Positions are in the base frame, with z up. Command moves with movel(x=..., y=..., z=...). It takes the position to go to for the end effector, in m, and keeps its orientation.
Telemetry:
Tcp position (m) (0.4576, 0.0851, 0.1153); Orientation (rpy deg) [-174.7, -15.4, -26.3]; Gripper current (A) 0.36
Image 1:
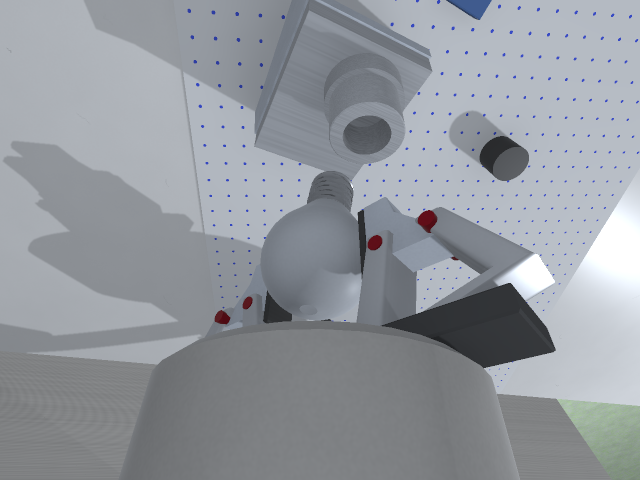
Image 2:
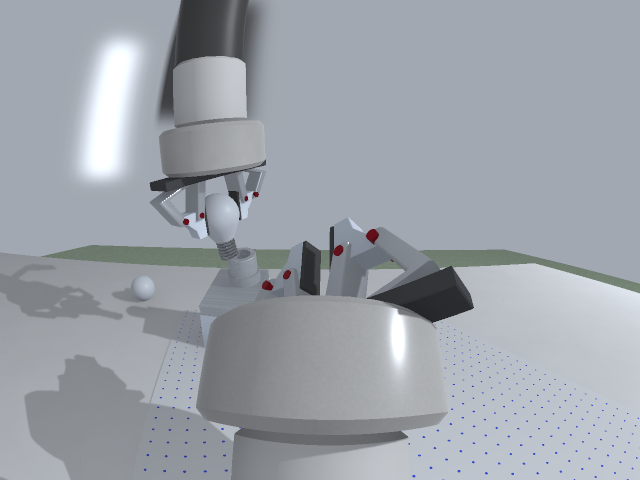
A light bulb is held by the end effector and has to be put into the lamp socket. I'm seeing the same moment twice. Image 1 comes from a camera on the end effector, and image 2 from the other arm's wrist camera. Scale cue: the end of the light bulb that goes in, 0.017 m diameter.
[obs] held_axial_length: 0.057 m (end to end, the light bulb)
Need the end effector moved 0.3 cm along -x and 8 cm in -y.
movel(x=0.4546, y=0.0051, z=0.1153)

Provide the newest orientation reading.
[-174.7, -15.4, -26.3]
